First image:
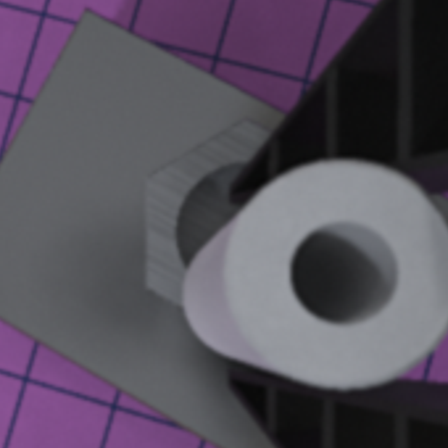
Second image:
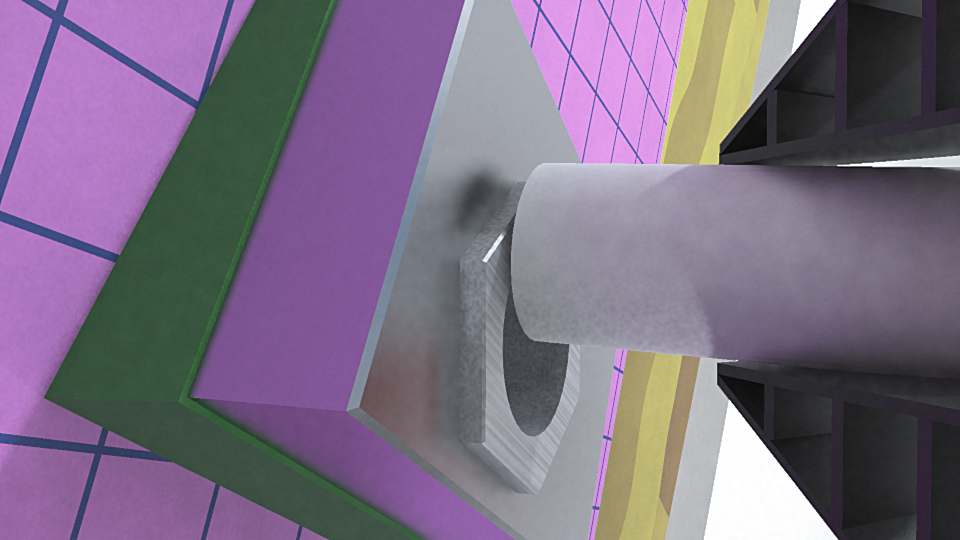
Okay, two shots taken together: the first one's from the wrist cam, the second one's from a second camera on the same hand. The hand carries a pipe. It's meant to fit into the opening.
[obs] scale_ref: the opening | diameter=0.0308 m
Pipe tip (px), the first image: (248, 294)
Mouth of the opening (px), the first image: (247, 231)
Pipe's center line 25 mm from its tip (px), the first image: (270, 289)
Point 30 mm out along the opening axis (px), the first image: (274, 219)
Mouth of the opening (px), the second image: (539, 338)
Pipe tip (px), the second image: (544, 252)
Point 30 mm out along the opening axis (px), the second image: (733, 347)
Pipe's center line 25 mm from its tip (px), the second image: (704, 260)
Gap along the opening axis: 0.8 mm
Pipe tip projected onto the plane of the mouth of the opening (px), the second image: (539, 252)
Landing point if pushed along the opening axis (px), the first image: (248, 294)
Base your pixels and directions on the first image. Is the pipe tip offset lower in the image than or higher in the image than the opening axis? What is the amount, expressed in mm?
Lower, 13.8 mm
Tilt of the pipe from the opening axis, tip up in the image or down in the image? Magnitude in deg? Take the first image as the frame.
Down, 3°
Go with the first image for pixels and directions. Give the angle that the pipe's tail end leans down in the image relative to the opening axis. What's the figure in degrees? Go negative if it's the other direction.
-3
